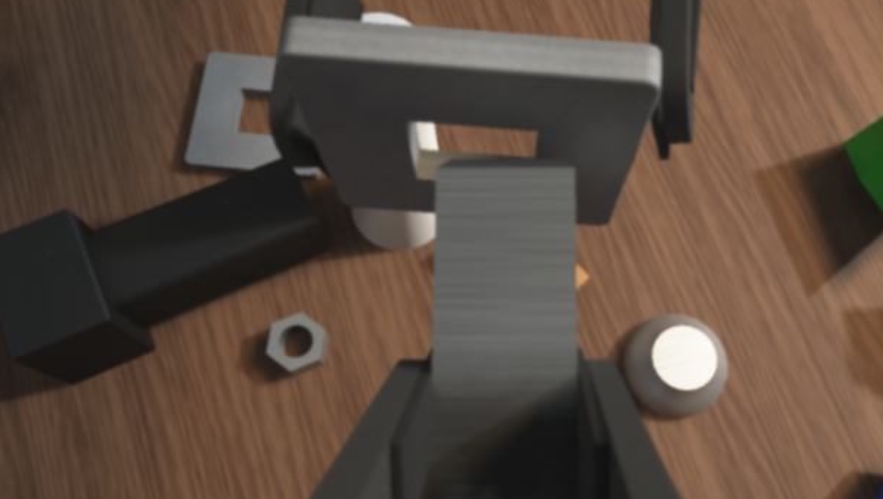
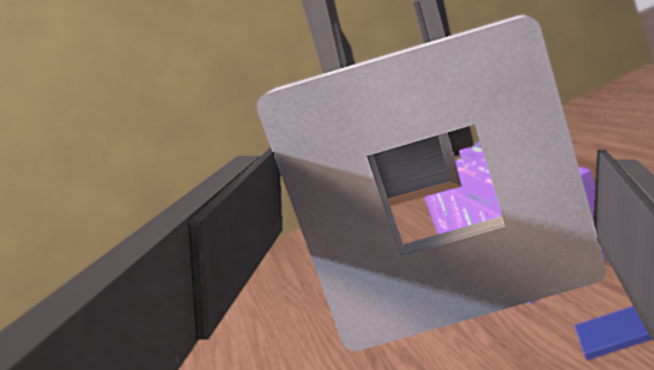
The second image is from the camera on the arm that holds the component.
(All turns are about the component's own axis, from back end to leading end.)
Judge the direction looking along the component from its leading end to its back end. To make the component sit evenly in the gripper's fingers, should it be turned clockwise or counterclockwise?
counterclockwise
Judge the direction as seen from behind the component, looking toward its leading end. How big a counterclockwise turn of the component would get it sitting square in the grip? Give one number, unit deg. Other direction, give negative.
-17
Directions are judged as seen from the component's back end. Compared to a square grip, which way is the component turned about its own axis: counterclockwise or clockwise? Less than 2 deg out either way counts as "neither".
counterclockwise
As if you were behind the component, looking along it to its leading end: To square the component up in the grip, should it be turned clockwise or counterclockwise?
clockwise
